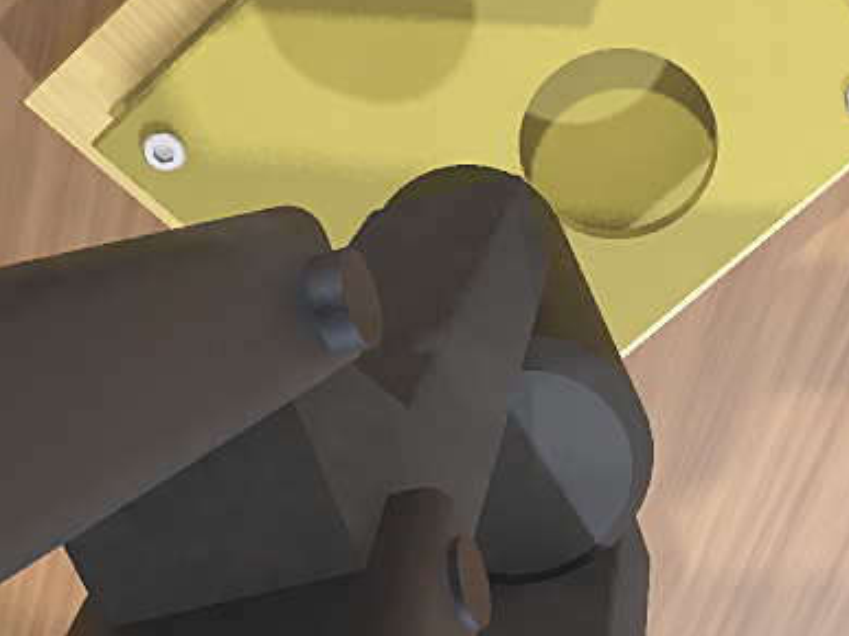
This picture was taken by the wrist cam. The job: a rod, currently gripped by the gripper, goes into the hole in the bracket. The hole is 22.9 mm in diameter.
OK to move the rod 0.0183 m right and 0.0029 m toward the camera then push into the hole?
Not yet. Tilt the rod's back end 4° left and 6° away from the camera, pivoting on its tip. Then make that move, and slide it straight in.

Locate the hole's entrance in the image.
[619, 146]

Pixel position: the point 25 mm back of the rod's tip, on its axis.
[487, 339]

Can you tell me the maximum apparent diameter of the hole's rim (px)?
200

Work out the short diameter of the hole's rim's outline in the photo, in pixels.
189

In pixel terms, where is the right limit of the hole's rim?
[718, 132]

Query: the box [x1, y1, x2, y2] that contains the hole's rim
[519, 48, 718, 238]

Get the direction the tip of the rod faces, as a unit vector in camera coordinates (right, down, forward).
[-0.22, -0.39, 0.89]

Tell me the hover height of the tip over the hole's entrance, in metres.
0.0181

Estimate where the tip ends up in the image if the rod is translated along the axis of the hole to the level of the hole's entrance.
[464, 193]
